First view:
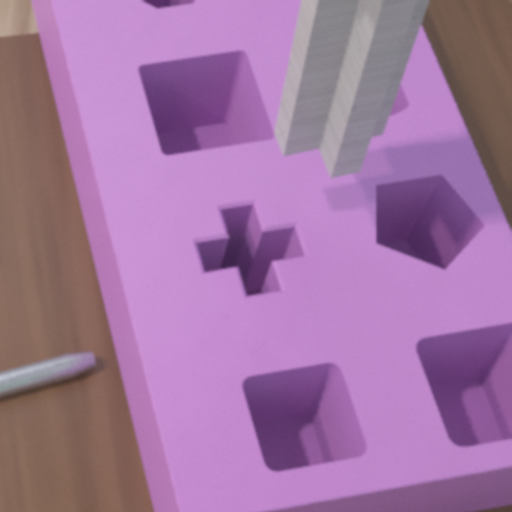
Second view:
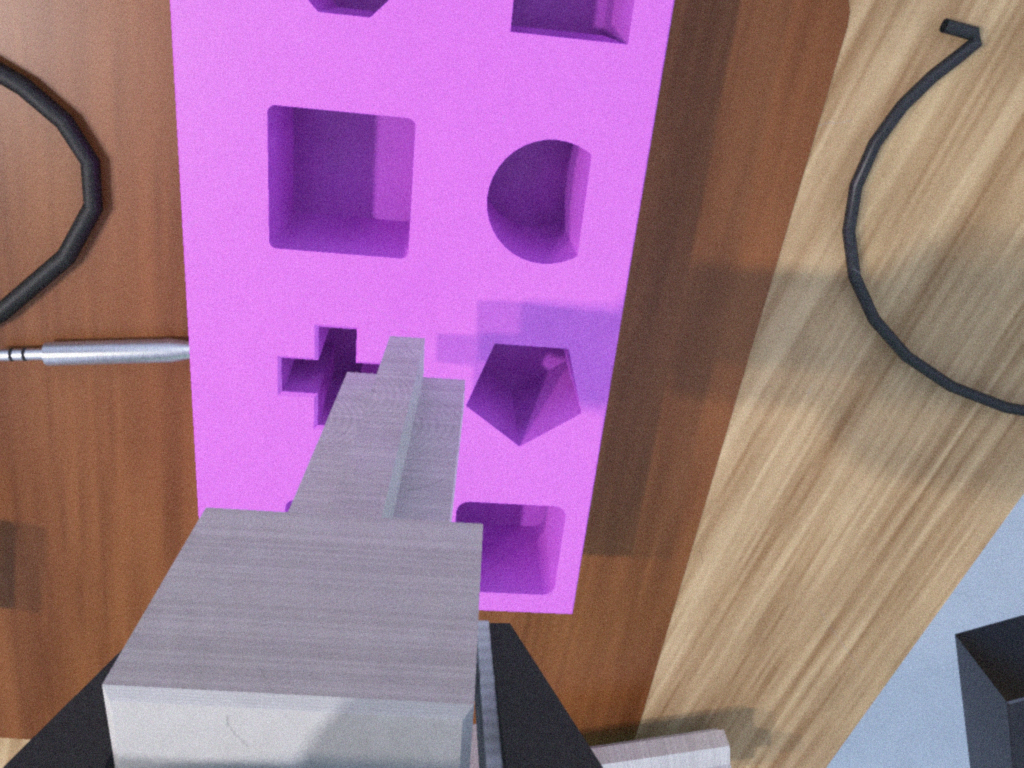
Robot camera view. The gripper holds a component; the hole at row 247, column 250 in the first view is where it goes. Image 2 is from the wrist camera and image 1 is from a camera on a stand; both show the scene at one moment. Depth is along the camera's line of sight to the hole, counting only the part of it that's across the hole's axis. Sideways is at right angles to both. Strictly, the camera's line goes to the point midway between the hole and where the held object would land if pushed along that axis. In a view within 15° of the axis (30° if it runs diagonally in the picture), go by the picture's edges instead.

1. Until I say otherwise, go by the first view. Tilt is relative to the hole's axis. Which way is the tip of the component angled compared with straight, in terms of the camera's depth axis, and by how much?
Away from the camera, 2°

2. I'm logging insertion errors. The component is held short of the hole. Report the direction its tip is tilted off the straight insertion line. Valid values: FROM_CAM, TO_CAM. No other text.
FROM_CAM

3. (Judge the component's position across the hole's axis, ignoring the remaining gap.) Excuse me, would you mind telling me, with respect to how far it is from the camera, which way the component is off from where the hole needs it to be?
Too far from the camera

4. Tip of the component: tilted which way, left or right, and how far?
3° to the right

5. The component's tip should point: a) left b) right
a

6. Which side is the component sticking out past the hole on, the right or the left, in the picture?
right

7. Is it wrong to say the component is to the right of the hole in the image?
No

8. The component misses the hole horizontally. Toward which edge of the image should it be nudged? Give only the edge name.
left

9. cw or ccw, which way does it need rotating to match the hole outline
cw

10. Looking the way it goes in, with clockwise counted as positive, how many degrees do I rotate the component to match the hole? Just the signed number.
+2
